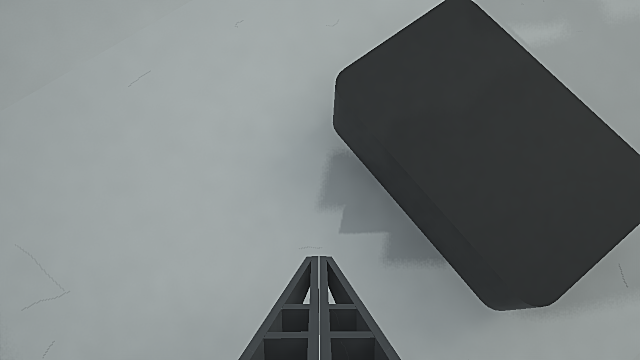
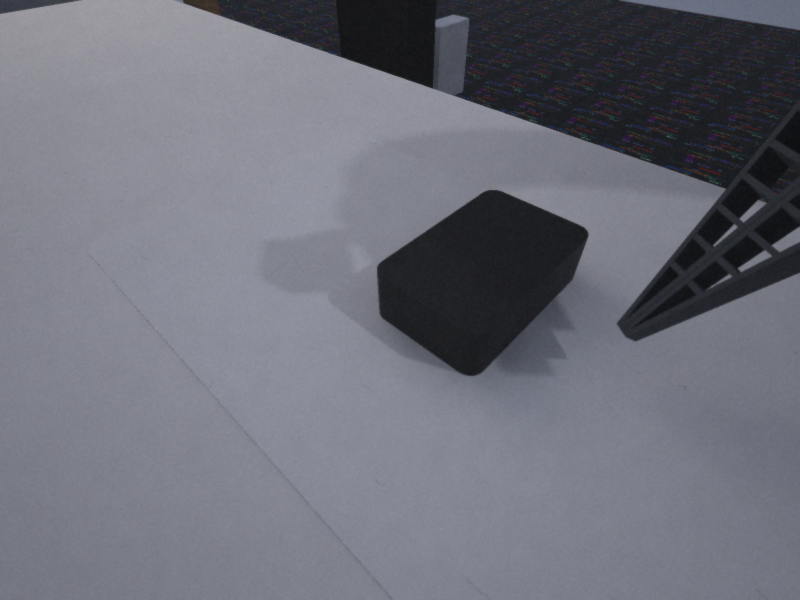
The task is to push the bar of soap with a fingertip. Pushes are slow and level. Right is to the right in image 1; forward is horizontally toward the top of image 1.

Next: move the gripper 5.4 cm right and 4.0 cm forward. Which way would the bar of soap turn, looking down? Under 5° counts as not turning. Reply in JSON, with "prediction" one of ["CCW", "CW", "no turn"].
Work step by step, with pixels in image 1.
The push goes from (319, 267) to (491, 137).
In image 1, it goes mostly right.
The center of mass is at (478, 149). Projected to the push's height, it's at (489, 138).
The push's line passes through the center of mass.
Pushing right, through the center of mass, slides it with almost no turn.
Answer: {"prediction": "no turn"}

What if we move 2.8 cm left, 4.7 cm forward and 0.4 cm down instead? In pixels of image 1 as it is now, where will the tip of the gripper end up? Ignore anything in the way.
(234, 123)
